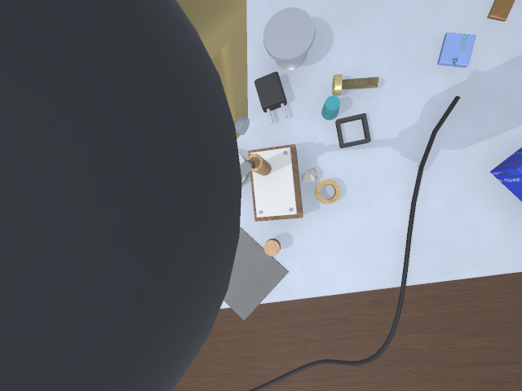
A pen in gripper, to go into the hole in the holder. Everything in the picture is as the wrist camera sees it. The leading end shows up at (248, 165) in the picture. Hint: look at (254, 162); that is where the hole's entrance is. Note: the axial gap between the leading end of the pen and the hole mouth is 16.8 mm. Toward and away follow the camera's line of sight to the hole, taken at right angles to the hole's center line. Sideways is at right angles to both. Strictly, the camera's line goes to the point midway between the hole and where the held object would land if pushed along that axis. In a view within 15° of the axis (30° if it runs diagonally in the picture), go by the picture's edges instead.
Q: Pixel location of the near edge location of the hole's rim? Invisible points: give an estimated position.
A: (258, 165)
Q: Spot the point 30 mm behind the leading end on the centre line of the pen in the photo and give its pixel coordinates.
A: (242, 169)
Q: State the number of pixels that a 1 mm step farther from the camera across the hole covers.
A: 1.1
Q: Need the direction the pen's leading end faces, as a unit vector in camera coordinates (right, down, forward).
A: [0.06, -0.24, 0.97]
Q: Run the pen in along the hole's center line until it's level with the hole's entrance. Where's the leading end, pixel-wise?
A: (252, 167)
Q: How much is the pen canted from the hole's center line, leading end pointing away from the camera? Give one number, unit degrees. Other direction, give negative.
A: 13.2
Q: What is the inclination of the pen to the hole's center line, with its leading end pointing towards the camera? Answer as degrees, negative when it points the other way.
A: -13.2
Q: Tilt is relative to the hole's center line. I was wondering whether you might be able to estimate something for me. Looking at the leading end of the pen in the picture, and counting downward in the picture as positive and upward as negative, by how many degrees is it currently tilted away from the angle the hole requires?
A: -8.4°
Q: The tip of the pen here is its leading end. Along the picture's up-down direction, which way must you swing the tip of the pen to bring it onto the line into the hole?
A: Downward
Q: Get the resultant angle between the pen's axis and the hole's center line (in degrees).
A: 15.6 degrees
